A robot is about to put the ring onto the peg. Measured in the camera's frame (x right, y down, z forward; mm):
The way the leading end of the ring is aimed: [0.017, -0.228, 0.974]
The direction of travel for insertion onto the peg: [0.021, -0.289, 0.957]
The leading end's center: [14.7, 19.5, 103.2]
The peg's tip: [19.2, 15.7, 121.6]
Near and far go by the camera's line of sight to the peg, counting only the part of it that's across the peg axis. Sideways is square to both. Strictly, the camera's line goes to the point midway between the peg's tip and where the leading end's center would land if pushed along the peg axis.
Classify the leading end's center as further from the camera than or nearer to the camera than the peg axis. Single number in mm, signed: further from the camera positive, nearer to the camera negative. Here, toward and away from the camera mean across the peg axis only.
-2.8

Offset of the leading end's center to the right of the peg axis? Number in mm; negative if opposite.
-3.5

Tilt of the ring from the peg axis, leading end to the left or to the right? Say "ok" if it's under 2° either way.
ok

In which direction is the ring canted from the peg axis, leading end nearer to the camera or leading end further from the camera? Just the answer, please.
further
